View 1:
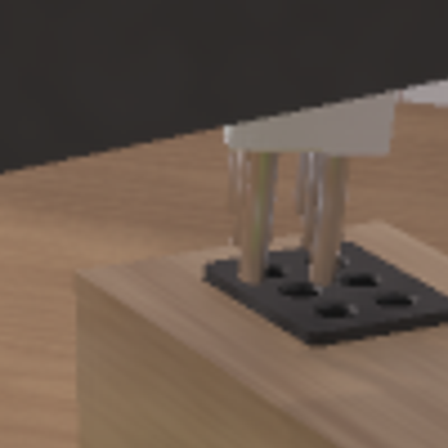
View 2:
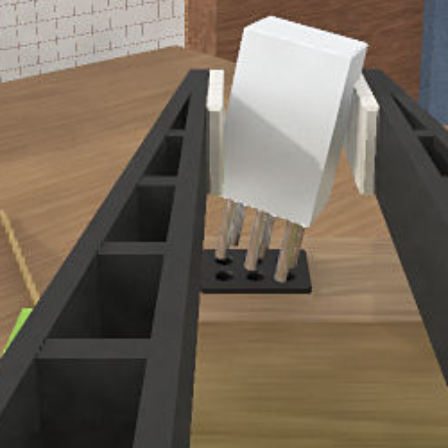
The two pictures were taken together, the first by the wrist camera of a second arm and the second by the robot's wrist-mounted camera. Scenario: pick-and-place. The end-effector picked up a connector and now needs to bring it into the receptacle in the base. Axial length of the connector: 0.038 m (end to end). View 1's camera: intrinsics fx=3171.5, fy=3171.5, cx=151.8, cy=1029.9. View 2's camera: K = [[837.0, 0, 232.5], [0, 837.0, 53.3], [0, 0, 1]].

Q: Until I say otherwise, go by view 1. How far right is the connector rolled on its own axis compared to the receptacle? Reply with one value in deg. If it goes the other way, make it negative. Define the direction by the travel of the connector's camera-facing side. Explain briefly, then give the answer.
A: Across its tip, its midline runs from (235, 242) to (323, 244)
Matched to the receptacle, that would run from (240, 250) to (318, 236)
So it's rolled about 21° left
Answer: -21

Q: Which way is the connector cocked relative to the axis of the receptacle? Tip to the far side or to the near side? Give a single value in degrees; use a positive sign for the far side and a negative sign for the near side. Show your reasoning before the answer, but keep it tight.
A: If it were straight, the connector would be seen about 72° from end-on
It's seen about 62° from end-on
Its rear end leans 72 - 62 = 10° to the near side, so its tip points to the far side
Answer: 10

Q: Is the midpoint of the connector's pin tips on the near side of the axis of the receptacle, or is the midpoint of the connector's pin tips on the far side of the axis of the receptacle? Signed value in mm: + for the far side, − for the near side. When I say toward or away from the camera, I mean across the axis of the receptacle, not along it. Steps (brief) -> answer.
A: View 1: tip at (279, 243), receptacle at (330, 284)
View 2: tip at (255, 260), receptacle at (254, 267)
Let g be the gap along the axis, d the offset away from view 1's camera, and s the offset to the right in view 1
s ≈ -3.8 mm
In view 1 it looks 2.9 mm out along the axis: 0.95 g + 0.31 d = 2.9
In view 2 it looks 0.1 mm across the axis (right is positive): -0.89 d + 0.46 s = 0.1
Solving: g = 3.7 mm, d = -2.1 mm
Answer: -2.1

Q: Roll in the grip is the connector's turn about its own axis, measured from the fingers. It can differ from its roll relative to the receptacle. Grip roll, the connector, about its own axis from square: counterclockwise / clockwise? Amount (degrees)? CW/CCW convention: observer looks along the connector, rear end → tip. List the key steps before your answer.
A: Across its tip, its midline runs from (235, 242) to (323, 244)
Square in the fingers, that would run from (240, 250) to (318, 236)
So it's rolled about 22° clockwise
Answer: 22° clockwise

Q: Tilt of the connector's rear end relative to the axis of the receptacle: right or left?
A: Right

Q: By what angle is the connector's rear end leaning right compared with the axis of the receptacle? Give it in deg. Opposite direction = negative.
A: 5

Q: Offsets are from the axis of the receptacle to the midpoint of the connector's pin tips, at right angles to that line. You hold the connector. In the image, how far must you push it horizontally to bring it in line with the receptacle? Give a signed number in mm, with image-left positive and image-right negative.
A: -3.8 mm
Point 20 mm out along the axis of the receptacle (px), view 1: (336, 9)
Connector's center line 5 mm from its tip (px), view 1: (286, 180)
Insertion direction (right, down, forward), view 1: [0.01, 0.85, 0.52]
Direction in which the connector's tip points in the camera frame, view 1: [-0.07, 0.74, 0.67]
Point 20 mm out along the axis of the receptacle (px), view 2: (255, 155)
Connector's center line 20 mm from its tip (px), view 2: (282, 146)
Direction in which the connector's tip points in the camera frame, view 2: [-0.20, 0.94, 0.27]
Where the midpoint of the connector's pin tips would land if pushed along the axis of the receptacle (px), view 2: (255, 281)
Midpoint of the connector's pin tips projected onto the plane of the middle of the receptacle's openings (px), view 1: (278, 293)

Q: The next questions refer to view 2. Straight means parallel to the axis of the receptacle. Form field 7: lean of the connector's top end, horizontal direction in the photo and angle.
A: Right, 11°

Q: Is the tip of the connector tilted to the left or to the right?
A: The tip is tilted to the left.
